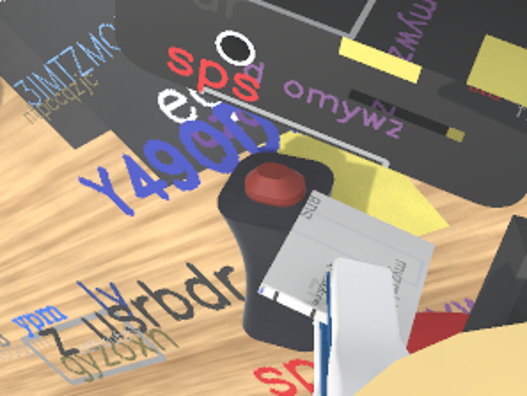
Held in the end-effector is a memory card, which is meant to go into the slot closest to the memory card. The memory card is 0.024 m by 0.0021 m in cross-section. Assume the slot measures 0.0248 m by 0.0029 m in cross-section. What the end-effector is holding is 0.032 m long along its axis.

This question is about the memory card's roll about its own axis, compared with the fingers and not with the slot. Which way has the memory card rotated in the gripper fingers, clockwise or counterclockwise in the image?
Clockwise
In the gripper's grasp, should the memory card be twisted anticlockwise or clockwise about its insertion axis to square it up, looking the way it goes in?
Anticlockwise
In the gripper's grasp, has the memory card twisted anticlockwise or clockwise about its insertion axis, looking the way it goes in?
Clockwise
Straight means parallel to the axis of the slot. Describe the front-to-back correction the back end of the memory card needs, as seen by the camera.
Leaning away from the camera
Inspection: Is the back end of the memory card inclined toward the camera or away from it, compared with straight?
The back end is inclined 19.4° toward the camera.
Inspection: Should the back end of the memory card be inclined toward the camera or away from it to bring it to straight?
The back end should be inclined 19.4° away from the camera.
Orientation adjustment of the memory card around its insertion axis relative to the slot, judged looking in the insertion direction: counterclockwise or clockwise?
counterclockwise
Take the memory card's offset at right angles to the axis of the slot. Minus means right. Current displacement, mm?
-2.5 mm
